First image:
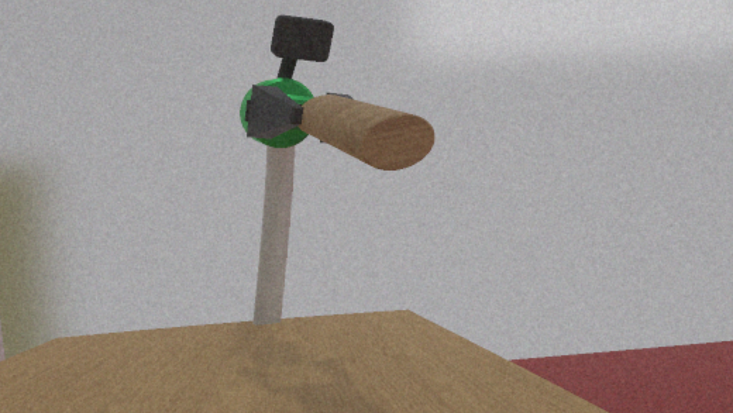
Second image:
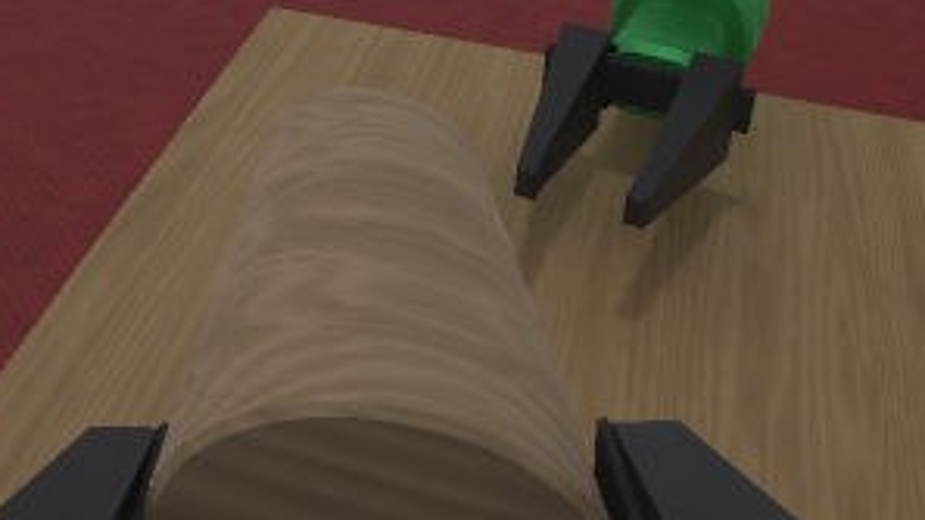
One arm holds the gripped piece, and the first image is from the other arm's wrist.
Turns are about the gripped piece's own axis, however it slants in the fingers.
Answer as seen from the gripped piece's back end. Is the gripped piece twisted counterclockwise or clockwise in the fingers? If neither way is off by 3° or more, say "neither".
Clockwise

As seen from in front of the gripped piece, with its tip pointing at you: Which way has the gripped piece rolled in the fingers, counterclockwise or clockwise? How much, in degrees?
Counterclockwise, 19°

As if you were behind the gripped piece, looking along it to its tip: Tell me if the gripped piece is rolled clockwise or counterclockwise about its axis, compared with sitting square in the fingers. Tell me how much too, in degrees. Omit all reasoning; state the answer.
Clockwise, 19°
